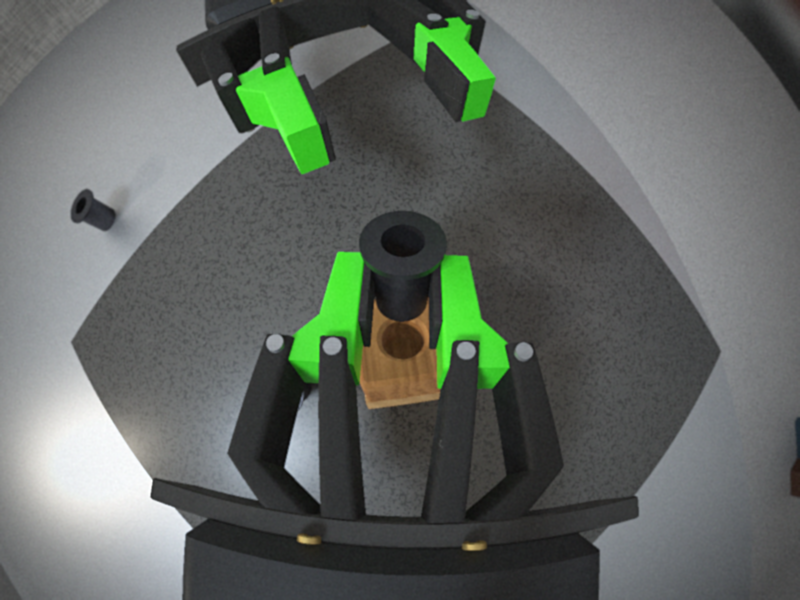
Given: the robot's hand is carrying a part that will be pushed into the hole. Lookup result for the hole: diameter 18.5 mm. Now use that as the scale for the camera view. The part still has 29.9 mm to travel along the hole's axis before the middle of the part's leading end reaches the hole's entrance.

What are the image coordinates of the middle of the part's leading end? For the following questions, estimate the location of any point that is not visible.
[401, 299]
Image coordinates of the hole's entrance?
[402, 337]
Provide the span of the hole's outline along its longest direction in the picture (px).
44 px
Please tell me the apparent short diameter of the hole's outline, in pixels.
39 px
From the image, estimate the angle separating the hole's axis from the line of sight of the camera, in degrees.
26°
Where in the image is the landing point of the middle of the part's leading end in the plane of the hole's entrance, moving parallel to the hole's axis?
[403, 337]
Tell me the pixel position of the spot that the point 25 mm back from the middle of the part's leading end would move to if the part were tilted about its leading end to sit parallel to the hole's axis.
[399, 251]
